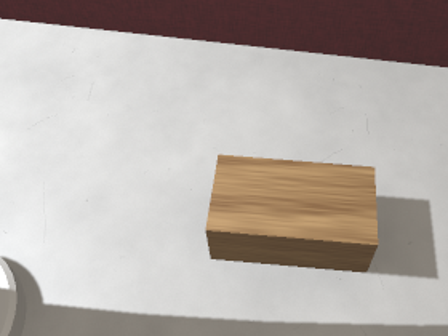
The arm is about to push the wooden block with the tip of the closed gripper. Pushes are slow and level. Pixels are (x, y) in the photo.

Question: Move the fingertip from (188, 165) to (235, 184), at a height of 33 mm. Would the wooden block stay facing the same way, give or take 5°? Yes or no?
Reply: Yes
